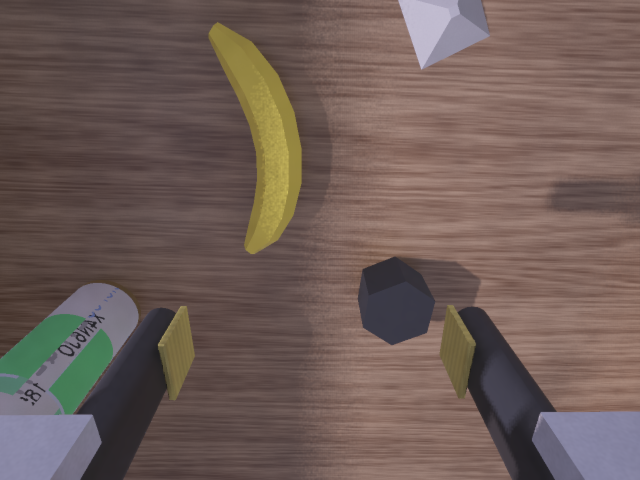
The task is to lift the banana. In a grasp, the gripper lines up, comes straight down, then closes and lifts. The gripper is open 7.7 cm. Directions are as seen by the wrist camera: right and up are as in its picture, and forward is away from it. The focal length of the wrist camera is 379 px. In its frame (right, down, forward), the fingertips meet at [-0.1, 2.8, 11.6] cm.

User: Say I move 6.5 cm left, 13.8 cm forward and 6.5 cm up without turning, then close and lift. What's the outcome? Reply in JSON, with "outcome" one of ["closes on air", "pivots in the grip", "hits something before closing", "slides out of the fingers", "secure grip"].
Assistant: {"outcome": "hits something before closing"}
